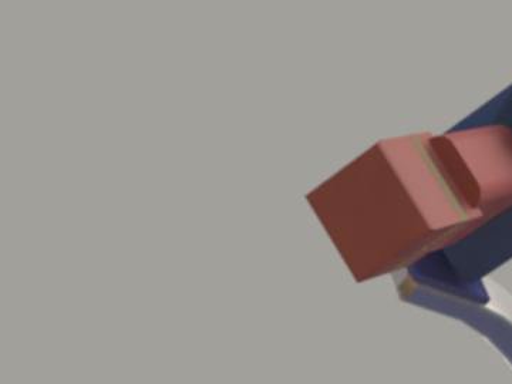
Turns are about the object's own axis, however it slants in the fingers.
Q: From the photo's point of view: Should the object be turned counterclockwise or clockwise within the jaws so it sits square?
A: Counterclockwise
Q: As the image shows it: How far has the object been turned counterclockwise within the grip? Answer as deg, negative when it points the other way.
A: -13
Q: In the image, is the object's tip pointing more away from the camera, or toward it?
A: Toward
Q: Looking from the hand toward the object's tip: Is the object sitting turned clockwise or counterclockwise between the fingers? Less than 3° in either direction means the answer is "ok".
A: Counterclockwise
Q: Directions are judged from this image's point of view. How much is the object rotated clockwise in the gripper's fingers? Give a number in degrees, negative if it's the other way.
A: 13
